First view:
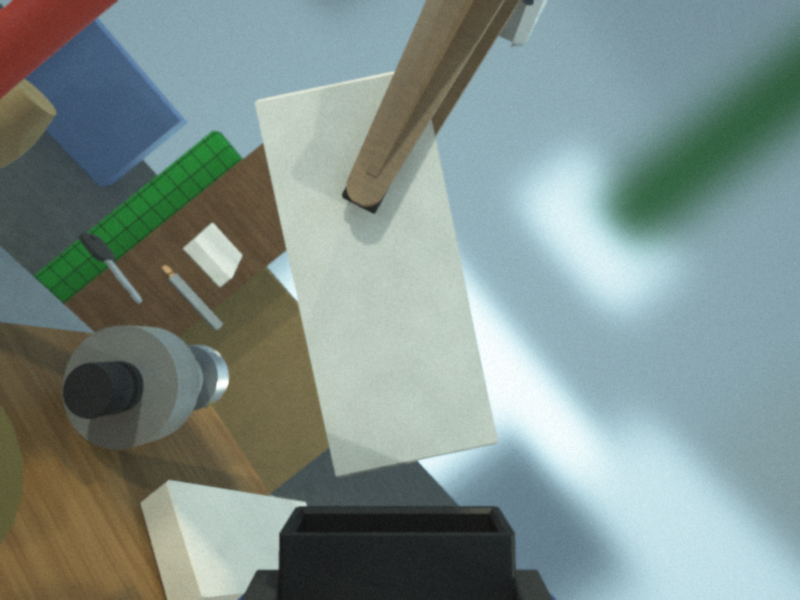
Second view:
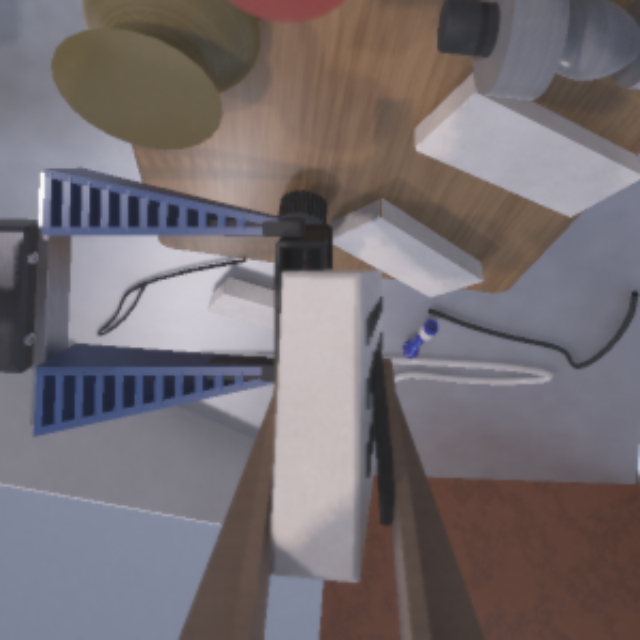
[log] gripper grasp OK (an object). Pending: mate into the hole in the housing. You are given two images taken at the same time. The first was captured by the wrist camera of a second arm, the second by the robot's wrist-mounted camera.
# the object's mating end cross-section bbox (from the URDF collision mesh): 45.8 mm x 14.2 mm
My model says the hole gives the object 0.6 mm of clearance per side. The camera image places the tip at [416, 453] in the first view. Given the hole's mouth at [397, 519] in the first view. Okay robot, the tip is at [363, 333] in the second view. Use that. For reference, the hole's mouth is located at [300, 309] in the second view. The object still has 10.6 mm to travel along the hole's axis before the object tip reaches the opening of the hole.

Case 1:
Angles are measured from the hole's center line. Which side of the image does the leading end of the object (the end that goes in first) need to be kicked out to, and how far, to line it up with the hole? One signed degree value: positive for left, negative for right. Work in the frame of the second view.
7°
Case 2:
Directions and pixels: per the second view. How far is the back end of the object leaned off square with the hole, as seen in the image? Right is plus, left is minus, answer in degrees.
-7°
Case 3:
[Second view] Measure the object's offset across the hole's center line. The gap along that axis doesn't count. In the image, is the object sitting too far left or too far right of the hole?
Right
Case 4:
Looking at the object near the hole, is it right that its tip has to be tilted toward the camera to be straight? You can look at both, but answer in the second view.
Yes
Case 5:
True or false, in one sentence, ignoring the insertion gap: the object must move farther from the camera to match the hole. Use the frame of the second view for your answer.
False, it must not move farther from the camera.
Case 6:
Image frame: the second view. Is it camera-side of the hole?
No.
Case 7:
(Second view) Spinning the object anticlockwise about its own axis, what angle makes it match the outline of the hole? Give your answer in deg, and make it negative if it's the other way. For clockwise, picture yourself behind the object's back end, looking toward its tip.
0
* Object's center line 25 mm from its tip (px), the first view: [398, 369]
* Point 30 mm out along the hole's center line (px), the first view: [397, 393]
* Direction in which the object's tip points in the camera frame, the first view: [0.21, 0.98, 0.03]
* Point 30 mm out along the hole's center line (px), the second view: [293, 336]
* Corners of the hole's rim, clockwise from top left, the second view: [282, 249], [320, 249], [320, 370], [281, 370]
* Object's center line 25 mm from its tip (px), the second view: [357, 343]
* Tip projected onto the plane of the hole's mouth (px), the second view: [362, 324]
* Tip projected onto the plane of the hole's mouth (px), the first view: [416, 491]
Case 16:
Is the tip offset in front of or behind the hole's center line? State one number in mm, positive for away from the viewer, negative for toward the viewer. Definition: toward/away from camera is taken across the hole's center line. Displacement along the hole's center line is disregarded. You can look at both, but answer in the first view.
24.3
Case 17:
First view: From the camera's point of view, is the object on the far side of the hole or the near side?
The far side
